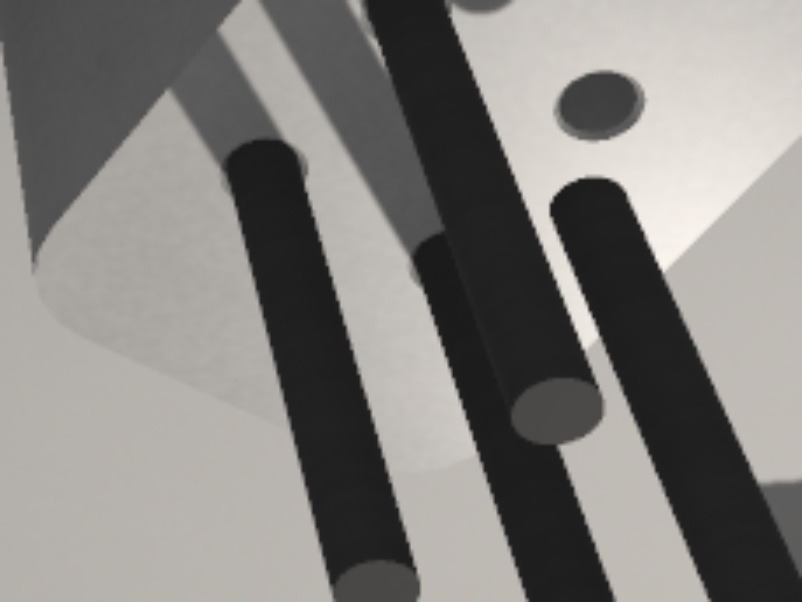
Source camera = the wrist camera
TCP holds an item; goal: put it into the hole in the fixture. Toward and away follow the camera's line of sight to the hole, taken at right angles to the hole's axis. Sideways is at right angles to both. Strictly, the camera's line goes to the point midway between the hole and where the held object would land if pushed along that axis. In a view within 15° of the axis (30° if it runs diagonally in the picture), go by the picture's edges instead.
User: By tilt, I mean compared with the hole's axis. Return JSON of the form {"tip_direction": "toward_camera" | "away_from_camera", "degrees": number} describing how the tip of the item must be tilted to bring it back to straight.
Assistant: {"tip_direction": "away_from_camera", "degrees": 3}
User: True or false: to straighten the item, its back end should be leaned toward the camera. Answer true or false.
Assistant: true
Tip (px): (588, 205)
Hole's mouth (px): (599, 106)
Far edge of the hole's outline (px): (611, 133)
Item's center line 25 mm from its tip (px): (753, 585)
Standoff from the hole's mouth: 9 mm
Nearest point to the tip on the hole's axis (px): (645, 206)
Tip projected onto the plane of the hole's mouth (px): (544, 105)
